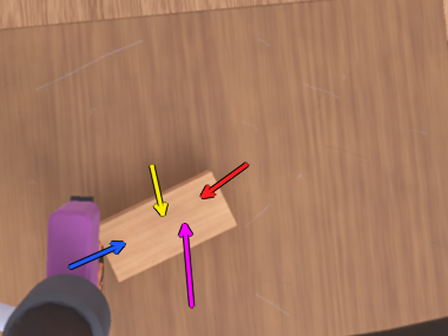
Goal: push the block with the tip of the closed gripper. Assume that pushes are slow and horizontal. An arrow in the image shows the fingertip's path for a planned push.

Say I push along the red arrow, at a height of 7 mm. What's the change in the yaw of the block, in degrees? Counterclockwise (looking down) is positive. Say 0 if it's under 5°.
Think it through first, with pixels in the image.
The push goes from (246, 164) to (202, 196).
In the image, it goes mostly left.
The center of mass is at (165, 223).
The push's line passes through the center of mass.
Pushing left, through the center of mass, slides it with almost no turn.
Answer: 0
